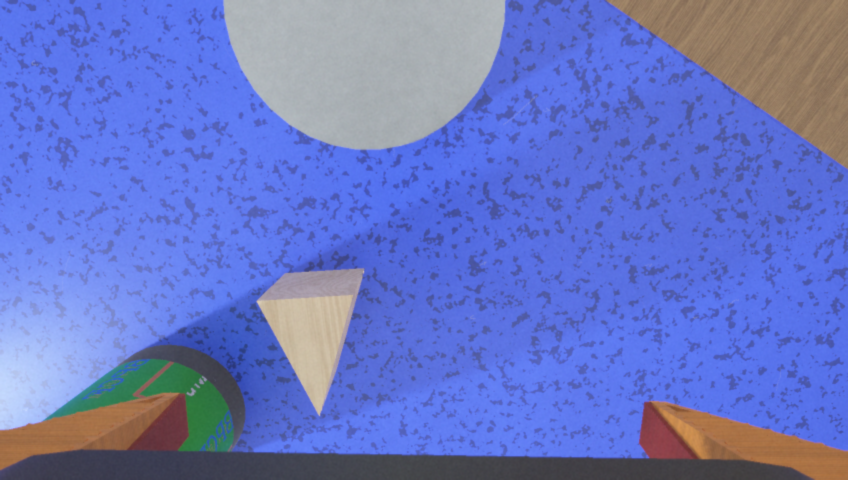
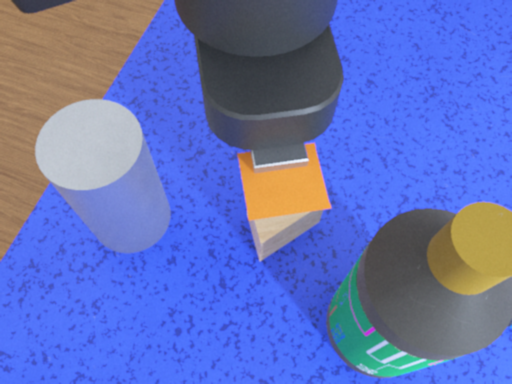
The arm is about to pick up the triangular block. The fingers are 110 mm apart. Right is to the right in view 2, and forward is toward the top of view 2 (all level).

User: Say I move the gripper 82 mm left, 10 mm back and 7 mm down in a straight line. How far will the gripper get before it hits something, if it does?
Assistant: All the way
